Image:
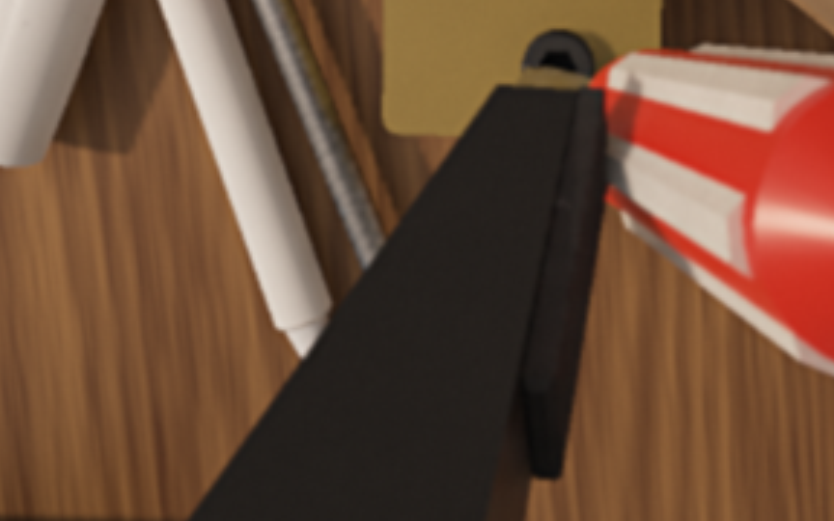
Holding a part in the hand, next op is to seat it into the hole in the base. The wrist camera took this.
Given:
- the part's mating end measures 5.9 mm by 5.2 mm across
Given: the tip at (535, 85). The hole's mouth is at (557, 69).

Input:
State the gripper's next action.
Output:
Tilt the part's tail end 13.7° to the left and 10.6° toward the bottom of the picture, pivoting on its tip. Shift the part 2 mm to the right. Then push it straight in.
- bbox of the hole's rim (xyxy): [537, 50, 577, 87]
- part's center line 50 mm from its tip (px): (602, 111)
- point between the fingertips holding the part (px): (733, 143)
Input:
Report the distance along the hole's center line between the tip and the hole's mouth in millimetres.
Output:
Hard to tell when looking along the axis: probably 0 to 18 mm. A side view would help.
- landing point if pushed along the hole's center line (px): (542, 66)
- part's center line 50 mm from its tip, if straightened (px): (485, 207)
